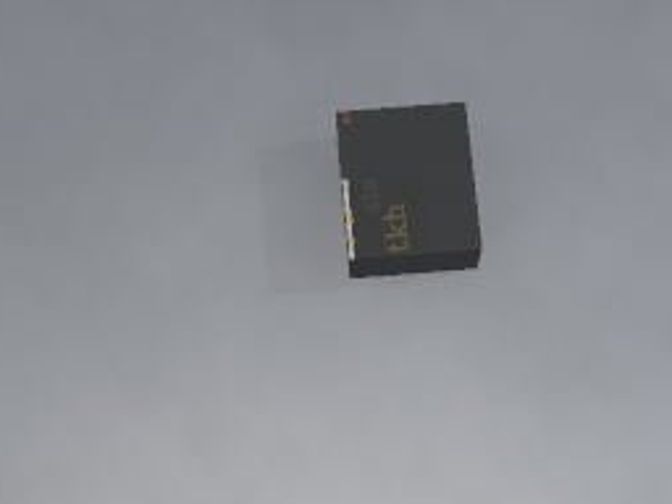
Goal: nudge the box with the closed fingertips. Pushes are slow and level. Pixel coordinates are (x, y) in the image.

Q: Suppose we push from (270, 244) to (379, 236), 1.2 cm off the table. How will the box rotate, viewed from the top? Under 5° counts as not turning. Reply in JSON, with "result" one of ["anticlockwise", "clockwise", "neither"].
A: {"result": "anticlockwise"}
